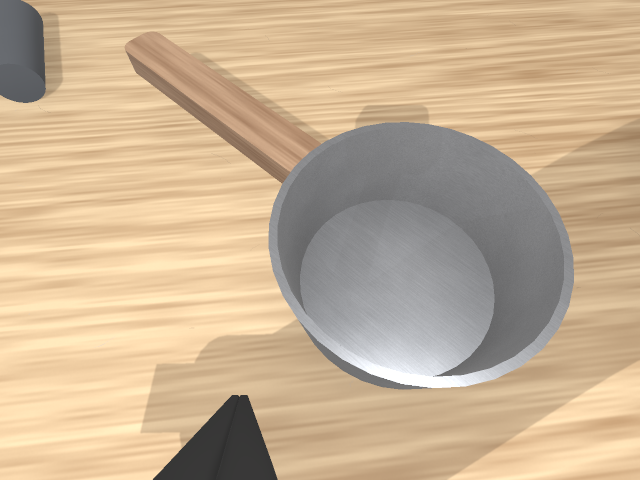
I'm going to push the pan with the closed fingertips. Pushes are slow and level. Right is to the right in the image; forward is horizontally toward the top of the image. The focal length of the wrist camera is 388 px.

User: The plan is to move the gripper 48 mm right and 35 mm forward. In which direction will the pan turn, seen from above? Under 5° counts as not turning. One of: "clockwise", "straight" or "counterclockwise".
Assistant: counterclockwise

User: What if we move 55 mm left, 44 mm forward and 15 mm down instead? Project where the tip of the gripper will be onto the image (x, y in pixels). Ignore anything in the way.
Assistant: (141, 315)
